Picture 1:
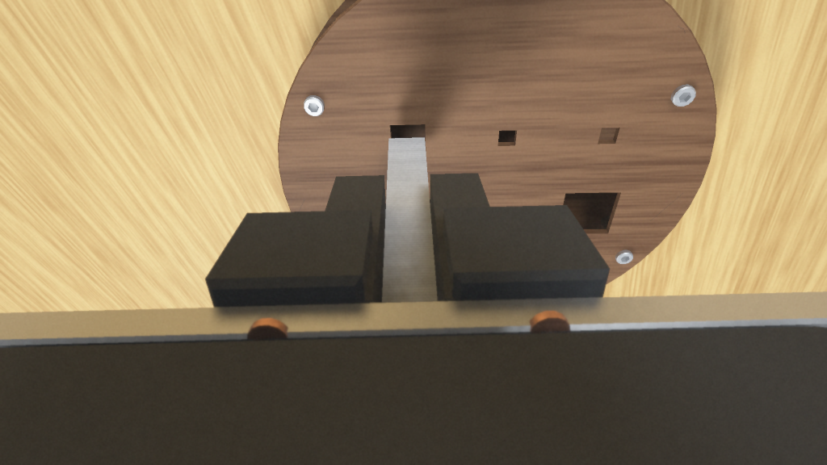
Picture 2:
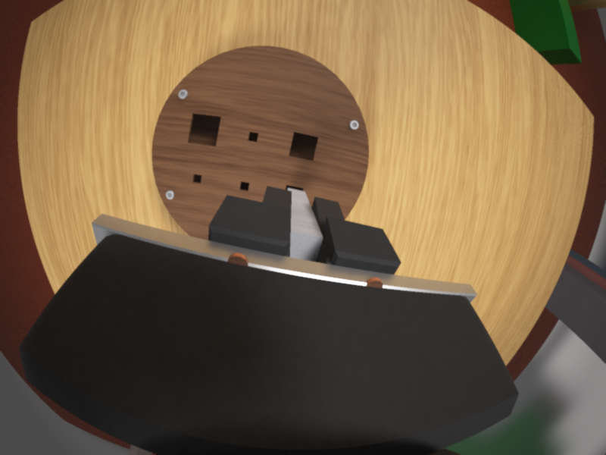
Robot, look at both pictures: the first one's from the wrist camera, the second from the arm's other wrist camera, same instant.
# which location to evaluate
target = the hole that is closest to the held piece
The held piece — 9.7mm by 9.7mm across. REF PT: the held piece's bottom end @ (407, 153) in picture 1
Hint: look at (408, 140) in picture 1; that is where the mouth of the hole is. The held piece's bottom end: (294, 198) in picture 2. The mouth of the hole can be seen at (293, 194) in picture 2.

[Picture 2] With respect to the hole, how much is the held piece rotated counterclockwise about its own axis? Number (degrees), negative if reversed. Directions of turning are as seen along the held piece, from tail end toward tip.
-2
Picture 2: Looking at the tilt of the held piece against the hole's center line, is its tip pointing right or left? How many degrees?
3° right
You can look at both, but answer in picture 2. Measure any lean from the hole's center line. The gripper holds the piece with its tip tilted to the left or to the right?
The tip is tilted to the right.
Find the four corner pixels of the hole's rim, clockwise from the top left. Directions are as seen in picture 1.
(389, 125), (425, 124), (426, 155), (392, 155)
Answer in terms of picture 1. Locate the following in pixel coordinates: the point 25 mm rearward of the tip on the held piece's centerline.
(408, 209)
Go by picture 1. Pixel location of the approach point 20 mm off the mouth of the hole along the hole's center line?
(405, 179)
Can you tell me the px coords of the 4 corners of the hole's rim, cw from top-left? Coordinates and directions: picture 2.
(286, 184), (303, 188), (299, 204), (282, 201)
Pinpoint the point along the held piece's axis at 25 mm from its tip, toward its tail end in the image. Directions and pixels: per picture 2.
(296, 211)
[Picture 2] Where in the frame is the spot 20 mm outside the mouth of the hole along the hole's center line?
(296, 204)
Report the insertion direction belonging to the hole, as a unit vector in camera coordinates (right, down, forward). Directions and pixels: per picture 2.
[-0.11, -0.35, 0.93]
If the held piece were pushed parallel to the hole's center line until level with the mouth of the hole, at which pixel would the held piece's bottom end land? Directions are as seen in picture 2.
(293, 195)
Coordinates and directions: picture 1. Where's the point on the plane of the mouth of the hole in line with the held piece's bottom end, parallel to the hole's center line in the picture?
(408, 140)
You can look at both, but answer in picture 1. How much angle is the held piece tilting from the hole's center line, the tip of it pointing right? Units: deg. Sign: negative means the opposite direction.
-3
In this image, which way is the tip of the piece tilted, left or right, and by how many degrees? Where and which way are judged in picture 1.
Left, 3 degrees
